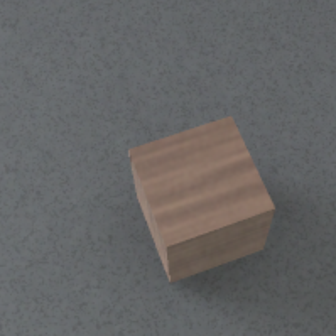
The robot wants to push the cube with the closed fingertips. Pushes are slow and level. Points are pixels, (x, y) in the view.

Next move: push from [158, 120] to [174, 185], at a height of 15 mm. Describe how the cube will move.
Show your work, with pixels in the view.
In the view, it goes mostly down.
The center of mass is at [199, 202]. Projected to the push's height, it's at [199, 207].
The push's line passes left of the center of mass.
Pushing down, left of the center of mass, turns it counterclockwise.
Answer: It slides, and turns counterclockwise by about 15° (seen from above).
